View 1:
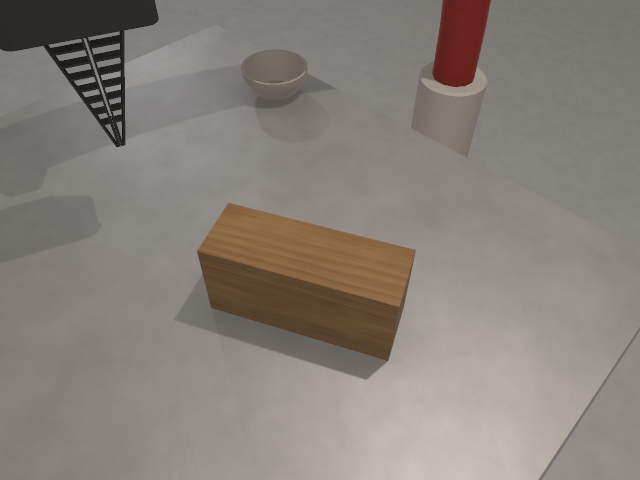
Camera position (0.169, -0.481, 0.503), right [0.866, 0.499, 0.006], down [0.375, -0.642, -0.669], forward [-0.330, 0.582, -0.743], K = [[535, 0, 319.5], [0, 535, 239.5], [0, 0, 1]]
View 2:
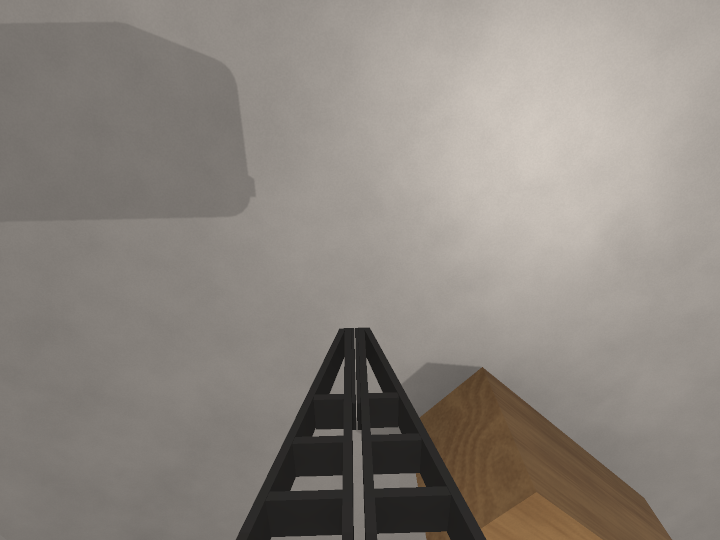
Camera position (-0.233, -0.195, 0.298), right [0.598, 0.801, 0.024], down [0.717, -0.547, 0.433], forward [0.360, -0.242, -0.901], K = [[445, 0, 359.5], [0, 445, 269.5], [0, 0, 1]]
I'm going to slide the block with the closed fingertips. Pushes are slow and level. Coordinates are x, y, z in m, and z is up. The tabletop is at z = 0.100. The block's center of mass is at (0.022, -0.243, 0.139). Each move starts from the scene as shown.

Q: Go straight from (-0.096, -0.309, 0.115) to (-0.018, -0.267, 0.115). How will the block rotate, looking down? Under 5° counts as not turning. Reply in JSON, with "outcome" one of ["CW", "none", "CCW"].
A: {"outcome": "none"}

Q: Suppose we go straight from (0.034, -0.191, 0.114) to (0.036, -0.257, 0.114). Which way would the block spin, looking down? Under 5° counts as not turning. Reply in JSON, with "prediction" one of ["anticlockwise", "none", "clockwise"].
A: {"prediction": "clockwise"}

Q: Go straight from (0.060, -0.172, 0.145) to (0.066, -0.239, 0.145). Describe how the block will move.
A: It slides, and turns clockwise by about 25° (seen from above).

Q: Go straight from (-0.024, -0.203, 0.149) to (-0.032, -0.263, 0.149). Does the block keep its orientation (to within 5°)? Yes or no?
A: No

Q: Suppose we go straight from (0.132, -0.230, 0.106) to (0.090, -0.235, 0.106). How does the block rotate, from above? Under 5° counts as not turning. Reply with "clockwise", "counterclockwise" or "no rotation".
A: no rotation

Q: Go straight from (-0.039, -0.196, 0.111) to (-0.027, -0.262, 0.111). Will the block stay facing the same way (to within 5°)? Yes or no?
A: No
